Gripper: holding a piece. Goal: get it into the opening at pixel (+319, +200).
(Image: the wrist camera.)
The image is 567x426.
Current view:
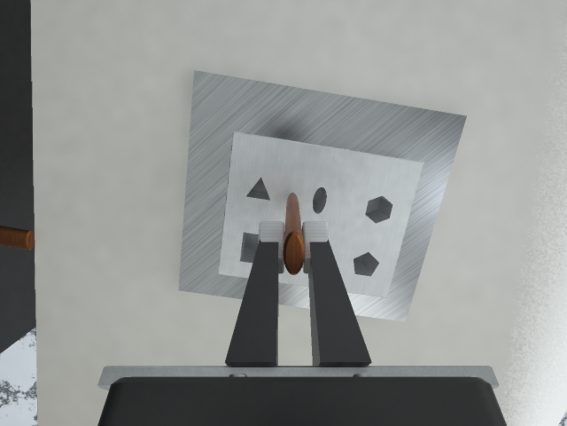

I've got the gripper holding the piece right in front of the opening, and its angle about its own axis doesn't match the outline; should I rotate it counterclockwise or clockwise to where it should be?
Rotate it 9° clockwise.

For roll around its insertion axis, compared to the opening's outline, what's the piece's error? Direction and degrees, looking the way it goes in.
Counterclockwise 9°

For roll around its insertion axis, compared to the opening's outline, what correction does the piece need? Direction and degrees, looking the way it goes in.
Clockwise 9°

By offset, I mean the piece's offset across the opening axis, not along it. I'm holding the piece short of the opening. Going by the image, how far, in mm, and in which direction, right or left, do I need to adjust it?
20 mm, right

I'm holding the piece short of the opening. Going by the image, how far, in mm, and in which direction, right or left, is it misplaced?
20 mm, left
